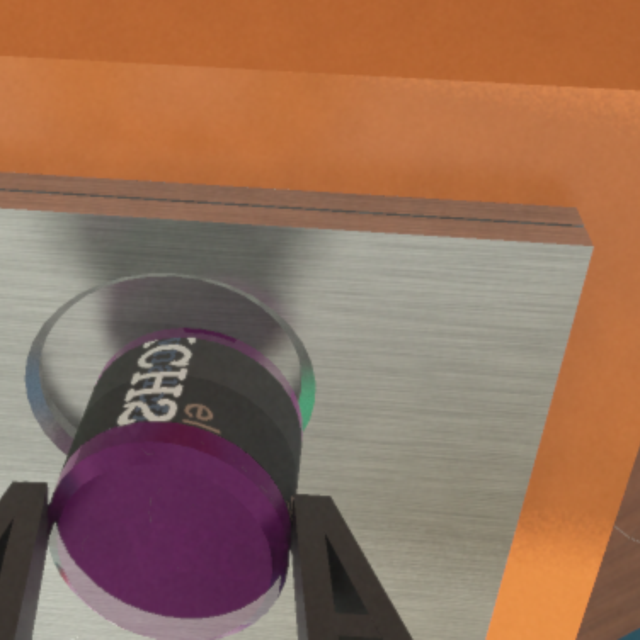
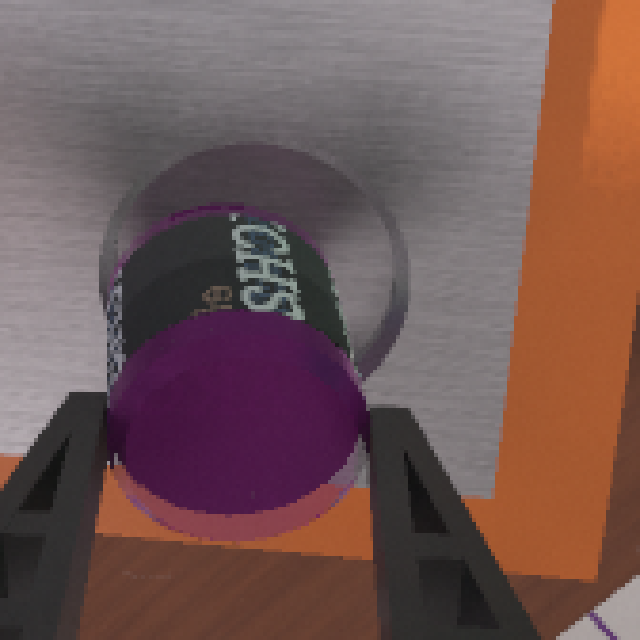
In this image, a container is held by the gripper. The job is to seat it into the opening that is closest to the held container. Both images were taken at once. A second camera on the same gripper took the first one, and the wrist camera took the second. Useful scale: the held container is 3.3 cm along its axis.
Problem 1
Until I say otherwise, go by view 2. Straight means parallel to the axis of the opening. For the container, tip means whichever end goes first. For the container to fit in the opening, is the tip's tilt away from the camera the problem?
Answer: No
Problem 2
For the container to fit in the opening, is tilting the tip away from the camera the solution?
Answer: Yes
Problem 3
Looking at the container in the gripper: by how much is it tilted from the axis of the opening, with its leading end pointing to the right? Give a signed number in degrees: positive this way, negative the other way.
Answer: -7
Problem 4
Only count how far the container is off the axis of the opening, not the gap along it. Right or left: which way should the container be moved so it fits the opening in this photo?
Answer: right
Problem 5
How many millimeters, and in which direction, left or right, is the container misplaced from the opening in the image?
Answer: 5 mm, left
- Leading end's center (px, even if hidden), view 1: [197, 412]
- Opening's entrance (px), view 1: [168, 389]
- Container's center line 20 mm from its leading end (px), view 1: [177, 494]
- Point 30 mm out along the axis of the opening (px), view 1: [160, 540]
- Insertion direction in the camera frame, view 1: [0.10, -0.51, 0.86]
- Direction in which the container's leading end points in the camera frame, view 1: [0.22, -0.36, 0.91]
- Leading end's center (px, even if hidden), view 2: [219, 293]
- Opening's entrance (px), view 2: [252, 281]
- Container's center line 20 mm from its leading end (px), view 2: [231, 384]
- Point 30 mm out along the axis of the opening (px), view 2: [247, 389]
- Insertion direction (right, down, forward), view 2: [0.10, -0.25, 0.96]
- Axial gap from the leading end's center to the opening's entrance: 5 mm
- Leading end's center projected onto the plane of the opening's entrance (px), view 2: [221, 278]
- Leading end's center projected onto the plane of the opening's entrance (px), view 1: [197, 392]
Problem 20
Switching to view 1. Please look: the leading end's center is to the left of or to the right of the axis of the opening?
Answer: Right
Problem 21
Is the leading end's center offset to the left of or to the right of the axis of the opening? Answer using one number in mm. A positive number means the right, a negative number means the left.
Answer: 5
